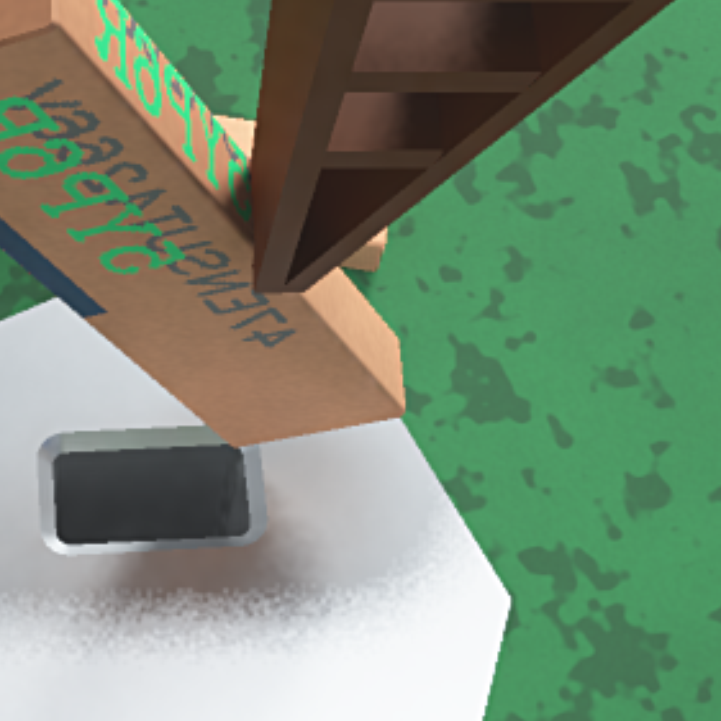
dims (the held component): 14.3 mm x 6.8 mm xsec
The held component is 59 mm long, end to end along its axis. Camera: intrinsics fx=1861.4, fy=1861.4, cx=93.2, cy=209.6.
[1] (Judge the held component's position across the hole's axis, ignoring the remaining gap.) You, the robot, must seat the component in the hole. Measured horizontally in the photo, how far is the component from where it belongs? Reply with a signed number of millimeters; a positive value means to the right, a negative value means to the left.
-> +11 mm
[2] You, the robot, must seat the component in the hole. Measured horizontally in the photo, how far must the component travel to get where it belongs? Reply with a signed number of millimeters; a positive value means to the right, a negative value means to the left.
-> -11 mm
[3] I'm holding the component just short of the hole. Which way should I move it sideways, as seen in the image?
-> Left.
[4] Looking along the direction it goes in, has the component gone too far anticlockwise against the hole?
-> No
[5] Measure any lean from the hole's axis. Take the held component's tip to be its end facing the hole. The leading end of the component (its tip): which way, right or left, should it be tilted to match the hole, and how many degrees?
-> Left, 25°
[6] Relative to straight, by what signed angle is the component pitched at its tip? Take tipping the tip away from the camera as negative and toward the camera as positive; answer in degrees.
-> -8°
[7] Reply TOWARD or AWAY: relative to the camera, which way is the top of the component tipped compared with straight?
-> TOWARD
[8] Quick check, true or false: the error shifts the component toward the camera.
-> False
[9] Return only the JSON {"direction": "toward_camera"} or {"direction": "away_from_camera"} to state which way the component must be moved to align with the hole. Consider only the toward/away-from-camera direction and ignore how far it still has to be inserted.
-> {"direction": "toward_camera"}
